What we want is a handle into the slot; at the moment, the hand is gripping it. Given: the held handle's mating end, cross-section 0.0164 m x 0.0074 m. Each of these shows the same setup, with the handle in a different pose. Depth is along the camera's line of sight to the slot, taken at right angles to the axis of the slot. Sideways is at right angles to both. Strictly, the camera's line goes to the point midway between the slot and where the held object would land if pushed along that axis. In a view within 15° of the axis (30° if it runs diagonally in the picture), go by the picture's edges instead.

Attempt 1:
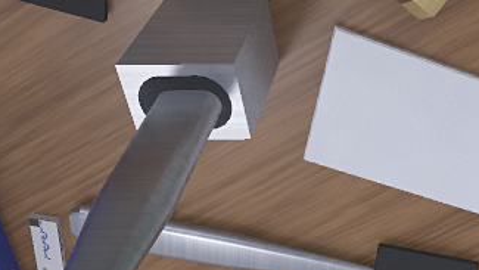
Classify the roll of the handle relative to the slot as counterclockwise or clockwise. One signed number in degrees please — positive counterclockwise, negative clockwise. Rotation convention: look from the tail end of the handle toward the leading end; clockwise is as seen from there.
0
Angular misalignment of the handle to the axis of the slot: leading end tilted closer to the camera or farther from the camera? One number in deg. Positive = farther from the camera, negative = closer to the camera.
0
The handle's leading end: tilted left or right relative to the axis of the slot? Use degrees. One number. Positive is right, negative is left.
0

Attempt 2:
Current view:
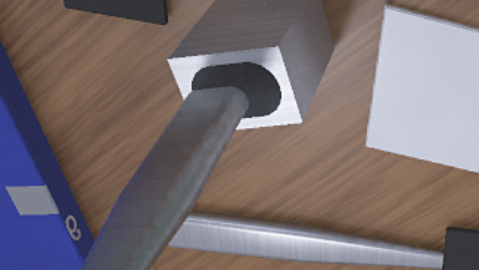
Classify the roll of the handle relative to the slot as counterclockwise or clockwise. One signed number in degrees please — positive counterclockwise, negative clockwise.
0
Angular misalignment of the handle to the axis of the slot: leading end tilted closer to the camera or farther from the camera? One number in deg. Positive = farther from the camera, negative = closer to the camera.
0
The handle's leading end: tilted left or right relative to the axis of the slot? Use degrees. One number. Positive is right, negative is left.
0

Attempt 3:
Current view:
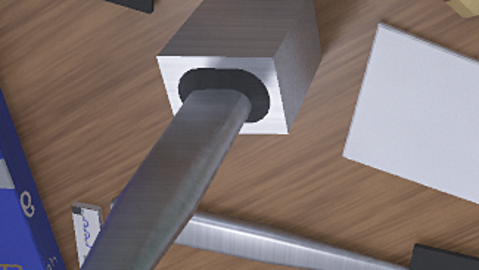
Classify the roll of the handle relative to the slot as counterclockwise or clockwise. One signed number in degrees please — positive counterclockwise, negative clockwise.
0
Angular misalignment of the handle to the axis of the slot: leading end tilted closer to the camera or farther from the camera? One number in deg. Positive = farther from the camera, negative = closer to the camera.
0
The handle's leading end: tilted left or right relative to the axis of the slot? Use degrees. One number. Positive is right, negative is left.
0

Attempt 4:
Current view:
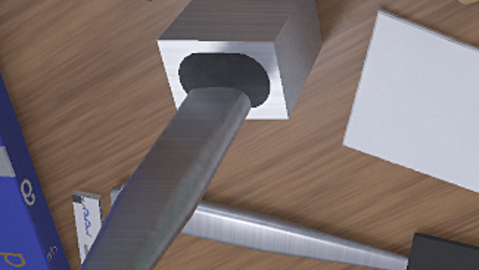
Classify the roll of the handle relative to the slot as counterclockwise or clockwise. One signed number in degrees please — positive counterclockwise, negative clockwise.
0
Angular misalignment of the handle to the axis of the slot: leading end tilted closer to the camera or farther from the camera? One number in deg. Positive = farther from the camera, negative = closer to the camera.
0
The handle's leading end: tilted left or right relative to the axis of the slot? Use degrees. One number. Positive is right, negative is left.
0

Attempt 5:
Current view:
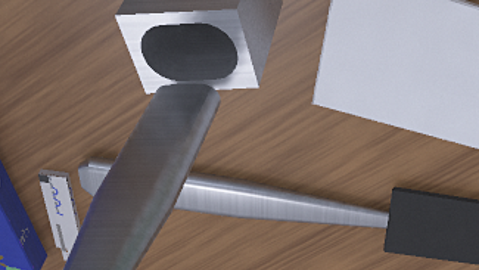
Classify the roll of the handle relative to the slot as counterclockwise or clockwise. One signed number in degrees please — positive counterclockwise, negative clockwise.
-2
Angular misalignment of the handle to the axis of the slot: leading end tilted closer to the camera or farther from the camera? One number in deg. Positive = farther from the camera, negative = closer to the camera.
3
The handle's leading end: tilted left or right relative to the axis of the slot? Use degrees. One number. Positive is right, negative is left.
3

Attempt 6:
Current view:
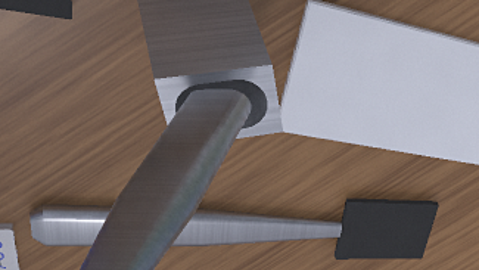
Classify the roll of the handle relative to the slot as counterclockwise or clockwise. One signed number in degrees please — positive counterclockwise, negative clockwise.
2
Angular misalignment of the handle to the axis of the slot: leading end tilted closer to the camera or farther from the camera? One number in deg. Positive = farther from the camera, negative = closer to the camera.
10
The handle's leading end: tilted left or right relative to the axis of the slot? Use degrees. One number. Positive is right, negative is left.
22
